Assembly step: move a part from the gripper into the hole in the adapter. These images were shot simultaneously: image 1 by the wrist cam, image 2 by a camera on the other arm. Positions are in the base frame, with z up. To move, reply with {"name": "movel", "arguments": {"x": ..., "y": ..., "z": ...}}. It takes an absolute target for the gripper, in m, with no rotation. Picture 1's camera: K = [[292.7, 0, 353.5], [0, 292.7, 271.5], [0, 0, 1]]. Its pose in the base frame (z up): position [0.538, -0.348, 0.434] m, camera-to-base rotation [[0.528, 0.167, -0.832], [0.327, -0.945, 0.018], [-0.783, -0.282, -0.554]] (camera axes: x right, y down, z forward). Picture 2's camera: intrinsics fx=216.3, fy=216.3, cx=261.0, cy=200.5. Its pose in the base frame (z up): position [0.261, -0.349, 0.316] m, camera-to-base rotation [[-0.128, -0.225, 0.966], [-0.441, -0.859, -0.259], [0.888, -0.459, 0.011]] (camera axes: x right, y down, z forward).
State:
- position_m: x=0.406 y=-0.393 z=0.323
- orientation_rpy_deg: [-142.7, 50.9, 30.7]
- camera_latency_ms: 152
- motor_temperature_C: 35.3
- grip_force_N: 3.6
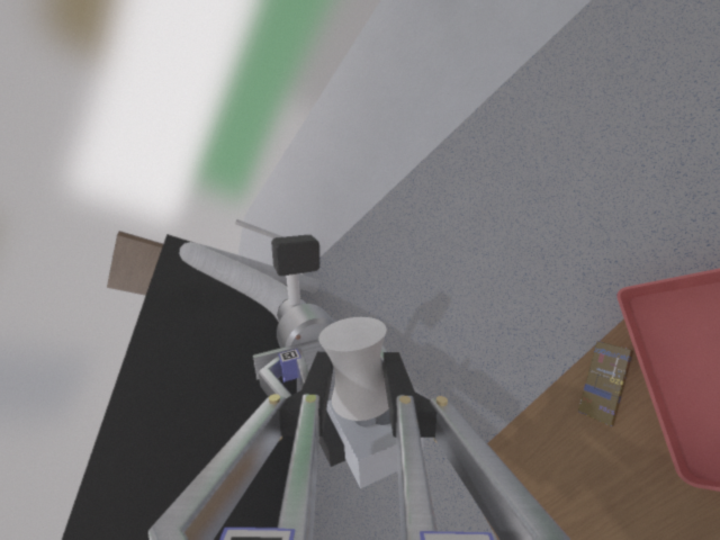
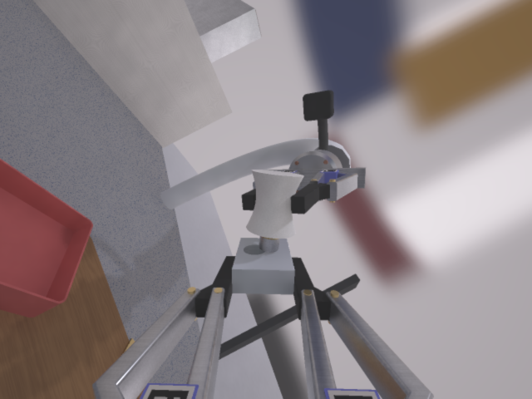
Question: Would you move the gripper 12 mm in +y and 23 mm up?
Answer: {"name": "movel", "arguments": {"x": 0.406, "y": -0.381, "z": 0.346}}
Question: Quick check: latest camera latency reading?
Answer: 152 ms
